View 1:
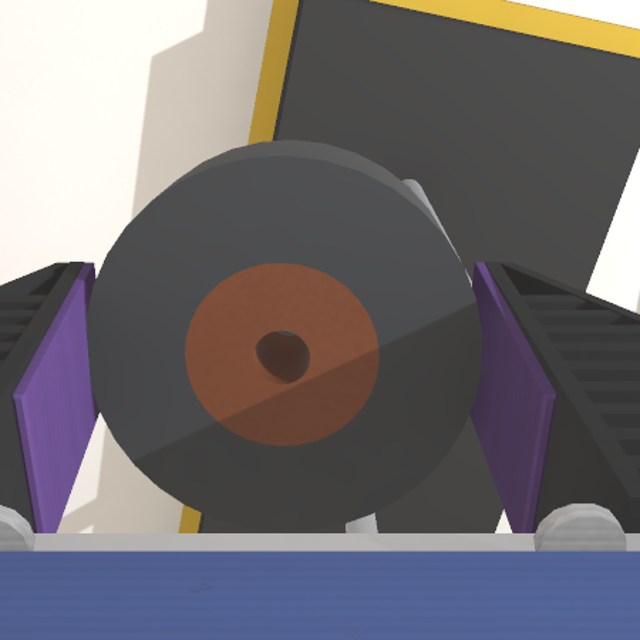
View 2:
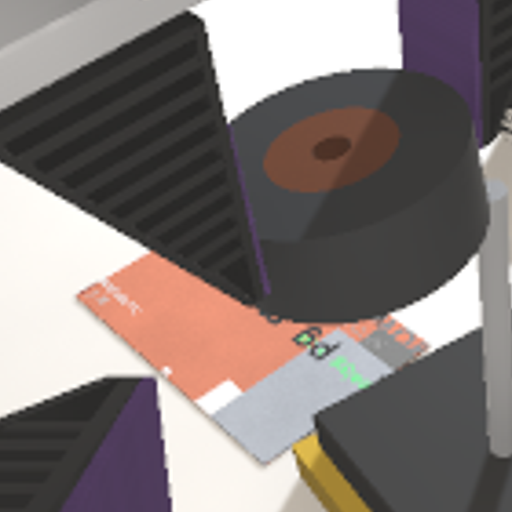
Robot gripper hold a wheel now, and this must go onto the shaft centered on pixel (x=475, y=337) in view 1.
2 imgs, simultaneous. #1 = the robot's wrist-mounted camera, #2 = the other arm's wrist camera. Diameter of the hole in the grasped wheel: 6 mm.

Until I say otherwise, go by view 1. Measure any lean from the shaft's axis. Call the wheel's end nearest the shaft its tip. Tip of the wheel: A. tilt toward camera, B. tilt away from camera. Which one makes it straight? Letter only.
A
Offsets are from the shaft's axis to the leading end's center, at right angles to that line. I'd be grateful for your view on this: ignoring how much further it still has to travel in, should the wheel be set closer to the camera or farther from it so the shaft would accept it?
farther
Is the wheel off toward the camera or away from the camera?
toward the camera
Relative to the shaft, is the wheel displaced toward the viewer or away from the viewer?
Toward the viewer
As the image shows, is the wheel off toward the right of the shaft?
No
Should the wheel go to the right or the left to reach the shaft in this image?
The right
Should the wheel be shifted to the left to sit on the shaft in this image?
No
